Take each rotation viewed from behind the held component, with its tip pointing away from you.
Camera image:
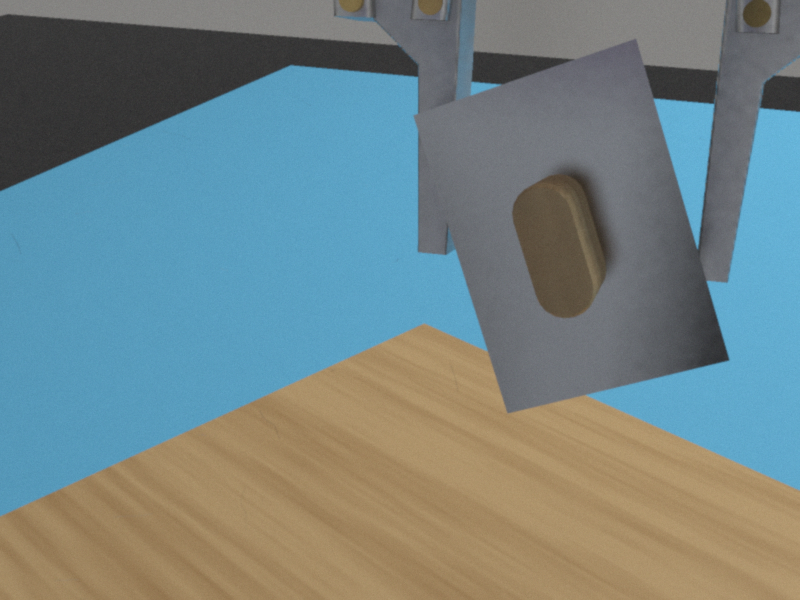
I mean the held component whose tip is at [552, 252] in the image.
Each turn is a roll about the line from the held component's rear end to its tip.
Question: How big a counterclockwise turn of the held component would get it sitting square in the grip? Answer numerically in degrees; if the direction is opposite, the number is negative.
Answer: 21.6
